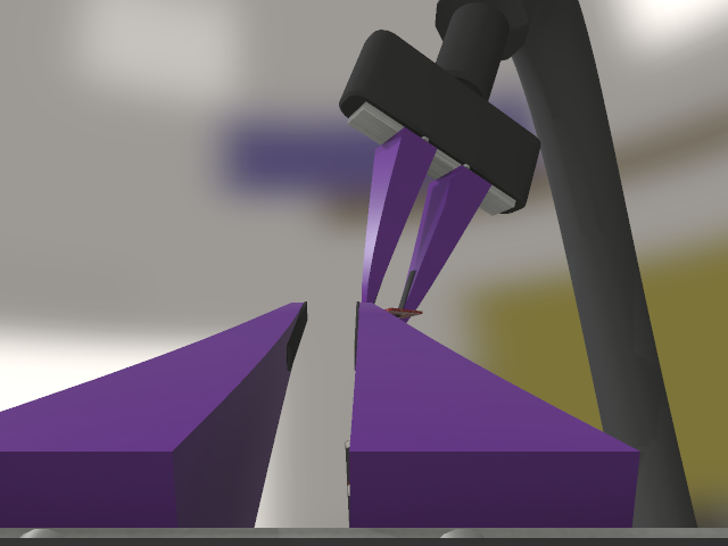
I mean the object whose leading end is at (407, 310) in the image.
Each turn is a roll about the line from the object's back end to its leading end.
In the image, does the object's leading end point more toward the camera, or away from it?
toward
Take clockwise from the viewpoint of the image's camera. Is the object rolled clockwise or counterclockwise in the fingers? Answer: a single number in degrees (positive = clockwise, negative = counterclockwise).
-20
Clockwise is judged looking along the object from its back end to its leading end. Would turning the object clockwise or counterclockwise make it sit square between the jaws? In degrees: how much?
counterclockwise, 20 degrees
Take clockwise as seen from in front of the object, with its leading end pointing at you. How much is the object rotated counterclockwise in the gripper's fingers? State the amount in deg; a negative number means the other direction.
20
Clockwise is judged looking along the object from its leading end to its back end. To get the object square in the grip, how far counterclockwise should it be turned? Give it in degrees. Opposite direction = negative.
-20
